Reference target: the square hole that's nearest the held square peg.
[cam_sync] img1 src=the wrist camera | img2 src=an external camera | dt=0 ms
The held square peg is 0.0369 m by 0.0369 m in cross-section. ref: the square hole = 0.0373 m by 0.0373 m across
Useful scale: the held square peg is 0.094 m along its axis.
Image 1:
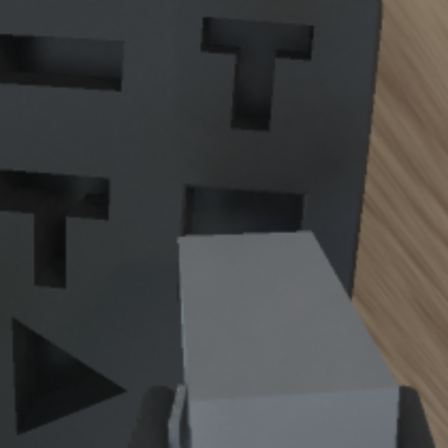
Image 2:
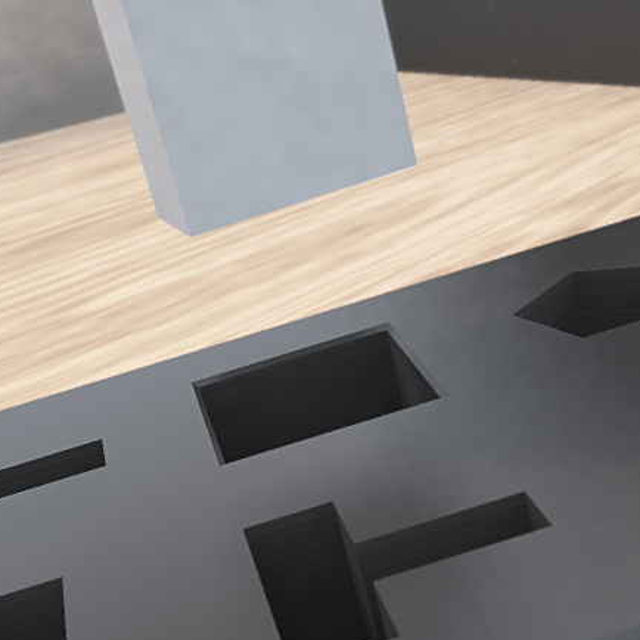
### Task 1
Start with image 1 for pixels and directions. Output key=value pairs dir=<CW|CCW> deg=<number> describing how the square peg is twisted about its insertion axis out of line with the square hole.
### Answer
dir=CCW deg=4.8
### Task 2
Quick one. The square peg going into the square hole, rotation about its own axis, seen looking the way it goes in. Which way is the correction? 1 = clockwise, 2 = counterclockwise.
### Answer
1
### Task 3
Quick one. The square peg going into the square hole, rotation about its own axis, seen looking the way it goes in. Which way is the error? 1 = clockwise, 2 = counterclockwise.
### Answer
2
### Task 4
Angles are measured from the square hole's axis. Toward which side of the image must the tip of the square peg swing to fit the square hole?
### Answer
Right
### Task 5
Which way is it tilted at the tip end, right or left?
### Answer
left
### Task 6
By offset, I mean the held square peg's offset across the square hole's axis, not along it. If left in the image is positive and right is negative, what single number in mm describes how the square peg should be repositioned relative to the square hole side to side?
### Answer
+3.4 mm
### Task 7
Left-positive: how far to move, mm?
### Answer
3.4 mm
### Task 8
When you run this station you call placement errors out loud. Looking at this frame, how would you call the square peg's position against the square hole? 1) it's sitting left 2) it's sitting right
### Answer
2
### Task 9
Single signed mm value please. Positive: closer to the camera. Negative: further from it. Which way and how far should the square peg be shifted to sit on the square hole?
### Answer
2.9
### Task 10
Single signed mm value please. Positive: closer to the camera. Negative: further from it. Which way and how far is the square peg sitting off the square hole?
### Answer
-2.9
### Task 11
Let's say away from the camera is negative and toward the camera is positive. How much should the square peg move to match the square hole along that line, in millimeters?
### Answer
+2.9 mm
